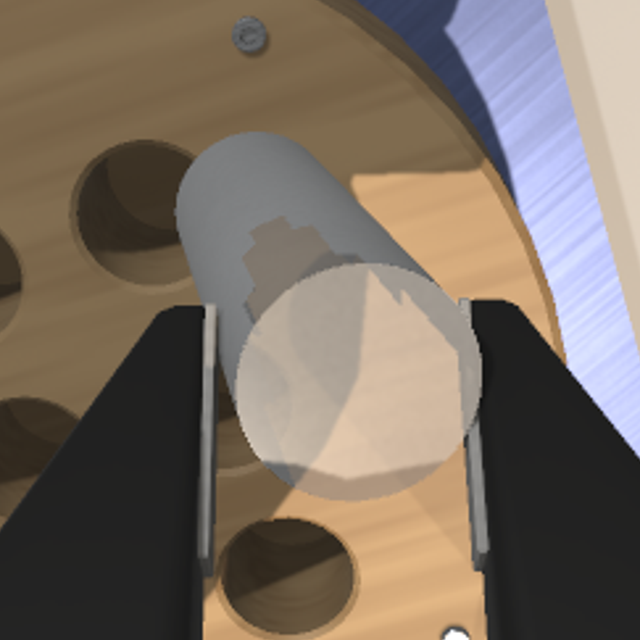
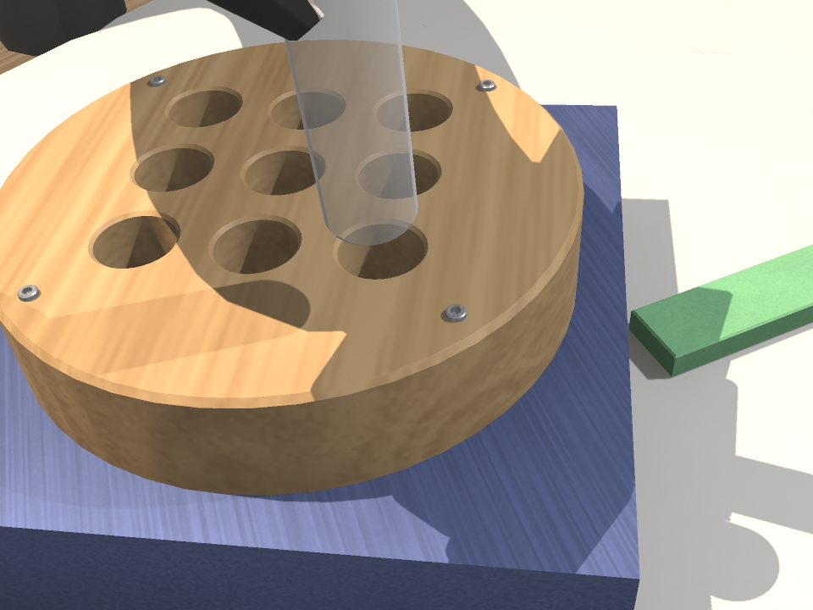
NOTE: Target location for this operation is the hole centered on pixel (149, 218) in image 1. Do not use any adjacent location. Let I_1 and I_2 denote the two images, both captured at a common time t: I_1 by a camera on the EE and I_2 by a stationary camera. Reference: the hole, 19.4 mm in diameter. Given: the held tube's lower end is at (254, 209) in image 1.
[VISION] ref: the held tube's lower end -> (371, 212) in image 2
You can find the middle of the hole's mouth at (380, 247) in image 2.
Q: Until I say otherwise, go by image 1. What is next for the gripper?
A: Tilt the held tube's back end 8° to the left and 7° away from the viewer, pivoting on its tip. Shift the held tube 12 mm to the left and 12 mm away from the viewer. Then guide it straight in.
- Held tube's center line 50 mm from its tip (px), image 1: (332, 337)
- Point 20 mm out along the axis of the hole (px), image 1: (129, 265)
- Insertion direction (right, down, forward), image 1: [0.00, -0.34, 0.94]
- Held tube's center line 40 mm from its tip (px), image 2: (344, 44)
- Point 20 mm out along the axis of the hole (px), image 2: (372, 173)
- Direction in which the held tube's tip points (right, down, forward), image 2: [0.08, 0.59, 0.80]
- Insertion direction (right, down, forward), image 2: [0.06, 0.73, 0.68]
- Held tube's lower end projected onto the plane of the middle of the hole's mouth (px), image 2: (380, 299)
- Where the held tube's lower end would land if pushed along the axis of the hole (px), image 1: (263, 162)
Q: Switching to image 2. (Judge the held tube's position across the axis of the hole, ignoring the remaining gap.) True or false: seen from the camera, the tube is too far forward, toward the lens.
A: True
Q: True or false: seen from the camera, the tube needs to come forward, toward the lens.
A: False
